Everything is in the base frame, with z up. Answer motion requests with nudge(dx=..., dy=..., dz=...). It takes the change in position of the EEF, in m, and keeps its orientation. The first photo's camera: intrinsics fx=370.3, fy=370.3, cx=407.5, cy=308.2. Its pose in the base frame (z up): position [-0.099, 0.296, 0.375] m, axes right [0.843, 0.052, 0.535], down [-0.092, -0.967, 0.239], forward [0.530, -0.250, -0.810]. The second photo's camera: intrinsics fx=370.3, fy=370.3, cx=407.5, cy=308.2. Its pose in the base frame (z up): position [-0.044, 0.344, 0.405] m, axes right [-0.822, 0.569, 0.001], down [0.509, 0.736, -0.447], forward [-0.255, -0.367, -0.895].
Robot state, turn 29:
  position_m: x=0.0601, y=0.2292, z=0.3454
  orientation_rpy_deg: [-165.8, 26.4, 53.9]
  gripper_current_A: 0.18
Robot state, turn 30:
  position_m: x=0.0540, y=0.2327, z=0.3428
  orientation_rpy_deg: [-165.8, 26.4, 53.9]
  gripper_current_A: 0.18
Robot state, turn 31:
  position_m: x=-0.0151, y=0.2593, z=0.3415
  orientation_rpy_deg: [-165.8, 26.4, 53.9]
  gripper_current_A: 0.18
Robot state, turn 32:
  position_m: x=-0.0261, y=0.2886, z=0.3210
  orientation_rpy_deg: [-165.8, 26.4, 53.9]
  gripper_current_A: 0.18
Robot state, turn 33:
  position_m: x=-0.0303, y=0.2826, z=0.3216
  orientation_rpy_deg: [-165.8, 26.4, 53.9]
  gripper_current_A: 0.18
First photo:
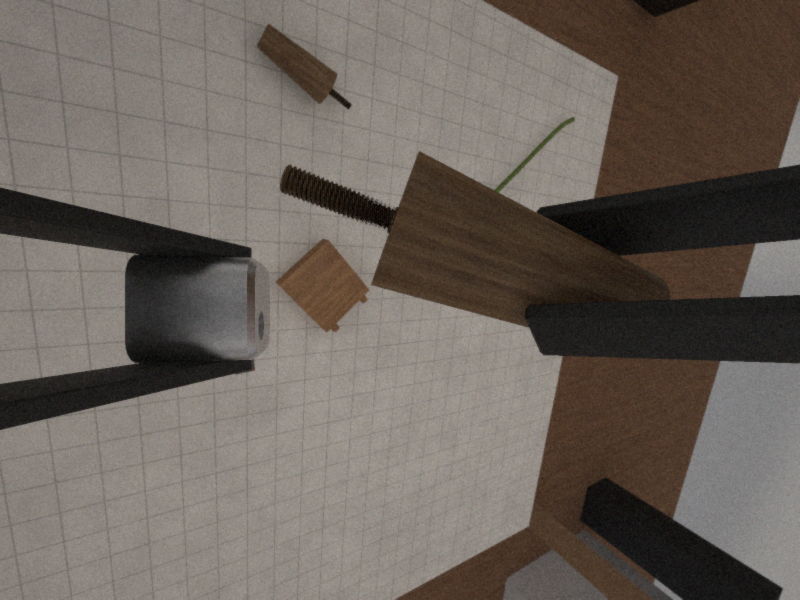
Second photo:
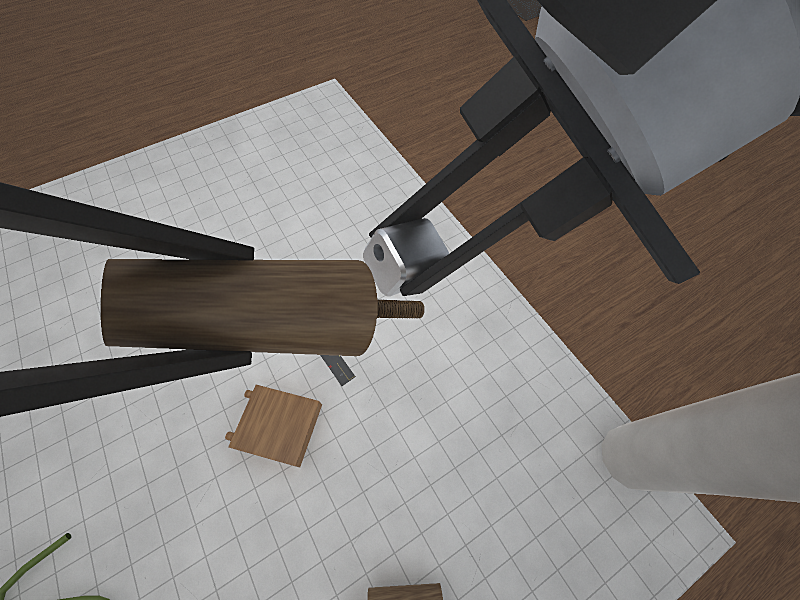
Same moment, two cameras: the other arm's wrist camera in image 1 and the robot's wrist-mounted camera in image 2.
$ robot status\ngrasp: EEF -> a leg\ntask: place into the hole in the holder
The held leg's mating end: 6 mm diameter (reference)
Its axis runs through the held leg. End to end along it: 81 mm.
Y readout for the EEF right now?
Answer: 0.2826 m
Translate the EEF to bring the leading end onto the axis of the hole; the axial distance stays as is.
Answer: nudge(dx=0.0027, dy=-0.0332, dz=-0.0070)
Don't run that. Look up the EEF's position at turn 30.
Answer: x=0.0540, y=0.2327, z=0.3428
